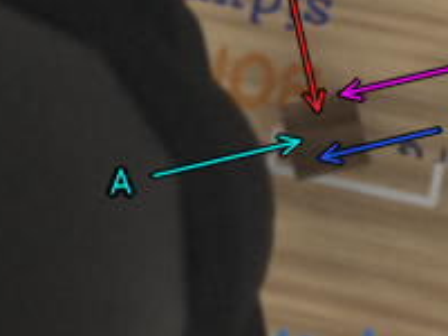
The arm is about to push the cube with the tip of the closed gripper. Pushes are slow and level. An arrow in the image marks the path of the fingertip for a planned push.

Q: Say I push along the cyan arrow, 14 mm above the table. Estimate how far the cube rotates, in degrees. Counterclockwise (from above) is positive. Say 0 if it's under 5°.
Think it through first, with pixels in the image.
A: The push goes from [153, 175] to [298, 141].
In the image, it goes mostly right.
The center of mass is at [324, 135].
The push's line passes through the center of mass.
Pushing right, through the center of mass, slides it with almost no turn.
Answer: 0
